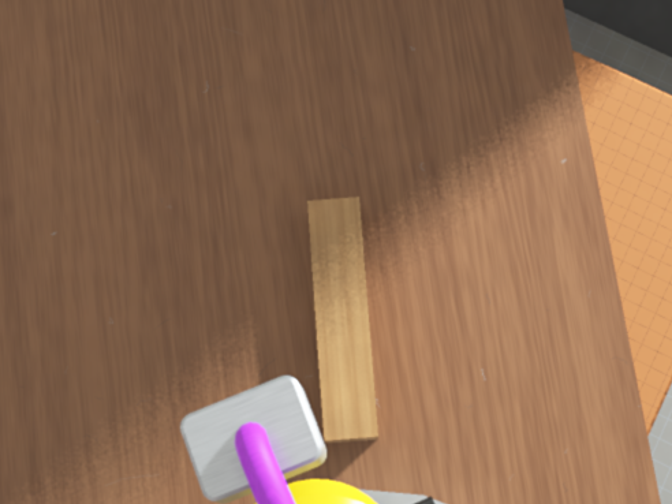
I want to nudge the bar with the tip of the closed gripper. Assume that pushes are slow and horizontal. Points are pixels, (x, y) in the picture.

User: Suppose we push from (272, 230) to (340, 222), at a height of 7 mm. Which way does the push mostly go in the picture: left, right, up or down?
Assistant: right

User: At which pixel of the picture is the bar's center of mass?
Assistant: (342, 319)

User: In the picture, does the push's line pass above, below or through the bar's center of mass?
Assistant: Above it

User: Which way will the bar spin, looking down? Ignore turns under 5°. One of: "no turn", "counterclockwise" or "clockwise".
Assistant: clockwise
